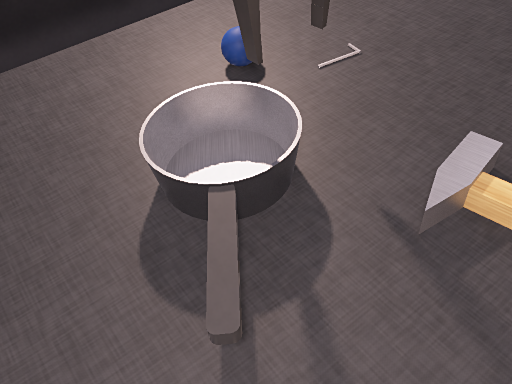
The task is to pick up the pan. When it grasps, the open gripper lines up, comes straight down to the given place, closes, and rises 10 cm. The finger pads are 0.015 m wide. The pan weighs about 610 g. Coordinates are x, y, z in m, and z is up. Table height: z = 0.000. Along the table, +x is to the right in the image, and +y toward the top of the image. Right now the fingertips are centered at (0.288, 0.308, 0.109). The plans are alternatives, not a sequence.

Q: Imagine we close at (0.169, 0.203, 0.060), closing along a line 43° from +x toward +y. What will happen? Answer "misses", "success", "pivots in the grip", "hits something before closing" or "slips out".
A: misses

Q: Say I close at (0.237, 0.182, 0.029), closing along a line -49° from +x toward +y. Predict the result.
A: It swings in the fingers, since they grip too far from its center of mass.
